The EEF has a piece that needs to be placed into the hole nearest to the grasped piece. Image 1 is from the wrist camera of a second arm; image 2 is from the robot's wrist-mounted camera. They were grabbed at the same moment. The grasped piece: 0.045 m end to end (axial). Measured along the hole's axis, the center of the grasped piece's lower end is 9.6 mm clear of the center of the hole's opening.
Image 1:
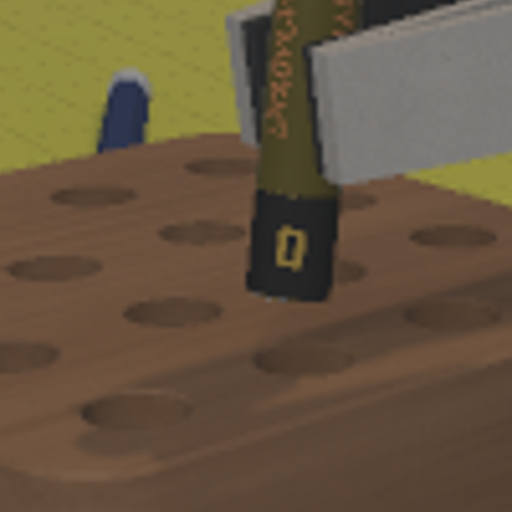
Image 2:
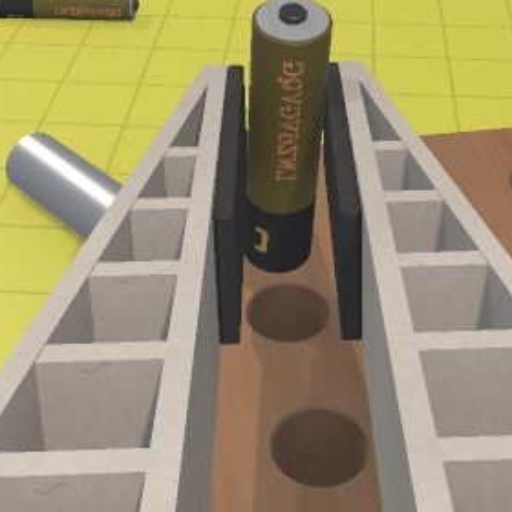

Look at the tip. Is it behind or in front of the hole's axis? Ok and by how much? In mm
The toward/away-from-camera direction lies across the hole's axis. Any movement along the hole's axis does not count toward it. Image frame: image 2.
behind, 3.2 mm
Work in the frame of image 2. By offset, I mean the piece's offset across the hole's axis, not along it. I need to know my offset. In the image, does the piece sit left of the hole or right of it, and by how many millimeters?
Left of it, 1.8 mm
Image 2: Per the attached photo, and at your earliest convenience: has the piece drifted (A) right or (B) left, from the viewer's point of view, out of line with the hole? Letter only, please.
B
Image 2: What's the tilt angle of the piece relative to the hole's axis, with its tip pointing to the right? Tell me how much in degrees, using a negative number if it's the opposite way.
-3
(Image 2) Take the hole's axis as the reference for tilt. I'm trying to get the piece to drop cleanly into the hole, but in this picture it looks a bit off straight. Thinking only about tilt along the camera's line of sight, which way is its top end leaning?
Toward the camera
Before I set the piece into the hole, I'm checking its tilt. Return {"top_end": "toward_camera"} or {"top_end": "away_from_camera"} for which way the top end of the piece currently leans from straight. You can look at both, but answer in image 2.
{"top_end": "toward_camera"}
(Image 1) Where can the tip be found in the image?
(288, 295)
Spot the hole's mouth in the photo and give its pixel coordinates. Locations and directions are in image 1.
(304, 358)
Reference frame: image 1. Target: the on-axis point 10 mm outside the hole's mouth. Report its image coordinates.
(302, 283)
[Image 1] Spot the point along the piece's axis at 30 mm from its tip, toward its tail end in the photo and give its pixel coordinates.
(312, 51)
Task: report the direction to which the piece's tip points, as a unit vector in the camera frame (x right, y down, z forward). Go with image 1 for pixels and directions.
[-0.15, 0.95, 0.27]
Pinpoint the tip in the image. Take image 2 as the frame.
(276, 248)
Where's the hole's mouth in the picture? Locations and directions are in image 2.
(288, 310)
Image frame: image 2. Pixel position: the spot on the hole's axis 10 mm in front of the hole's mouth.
(288, 259)
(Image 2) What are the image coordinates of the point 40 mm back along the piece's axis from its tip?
(290, 42)
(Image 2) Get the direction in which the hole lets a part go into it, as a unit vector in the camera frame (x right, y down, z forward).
[-0.01, 0.90, 0.44]
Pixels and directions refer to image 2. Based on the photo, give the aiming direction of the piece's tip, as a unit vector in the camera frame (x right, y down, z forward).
[-0.06, 0.81, 0.59]
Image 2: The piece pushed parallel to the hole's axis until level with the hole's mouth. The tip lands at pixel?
(276, 296)
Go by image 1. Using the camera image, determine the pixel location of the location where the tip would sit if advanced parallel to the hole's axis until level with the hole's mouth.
(290, 367)
